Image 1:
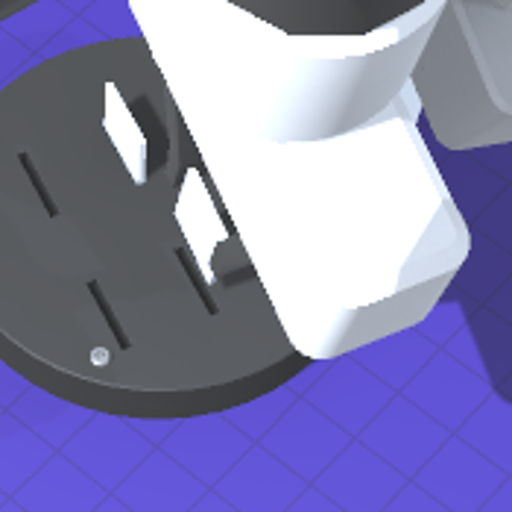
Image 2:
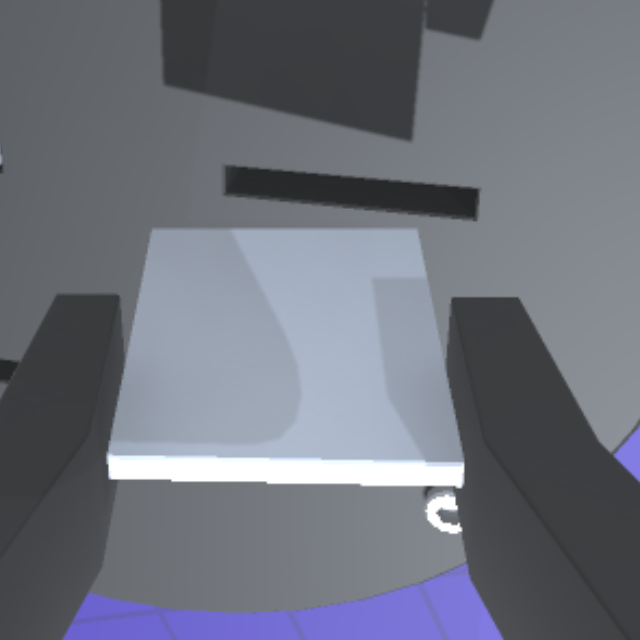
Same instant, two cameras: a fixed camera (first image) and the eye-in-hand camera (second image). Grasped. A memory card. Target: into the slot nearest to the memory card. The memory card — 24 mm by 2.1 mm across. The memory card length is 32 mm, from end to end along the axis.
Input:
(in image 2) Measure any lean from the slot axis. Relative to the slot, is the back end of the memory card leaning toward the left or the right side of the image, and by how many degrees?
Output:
Toward the right side, 13 degrees
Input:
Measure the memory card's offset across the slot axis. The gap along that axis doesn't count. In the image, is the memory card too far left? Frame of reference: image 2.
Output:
Yes
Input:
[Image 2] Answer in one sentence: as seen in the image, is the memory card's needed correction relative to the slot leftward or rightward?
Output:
Its needed correction is rightward.
